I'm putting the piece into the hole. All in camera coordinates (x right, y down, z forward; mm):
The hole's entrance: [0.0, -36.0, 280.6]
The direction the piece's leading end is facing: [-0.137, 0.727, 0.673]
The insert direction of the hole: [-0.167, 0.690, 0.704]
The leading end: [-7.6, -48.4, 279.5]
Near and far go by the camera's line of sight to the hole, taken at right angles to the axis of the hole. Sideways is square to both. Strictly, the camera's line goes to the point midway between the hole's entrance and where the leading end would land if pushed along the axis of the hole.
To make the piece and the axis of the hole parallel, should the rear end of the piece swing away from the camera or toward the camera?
toward

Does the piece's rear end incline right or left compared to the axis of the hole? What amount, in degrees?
left, 2.0°

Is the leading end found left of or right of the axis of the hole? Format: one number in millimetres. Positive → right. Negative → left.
-9.9

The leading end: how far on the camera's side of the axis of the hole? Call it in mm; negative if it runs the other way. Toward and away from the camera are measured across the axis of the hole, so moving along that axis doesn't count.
-7.1
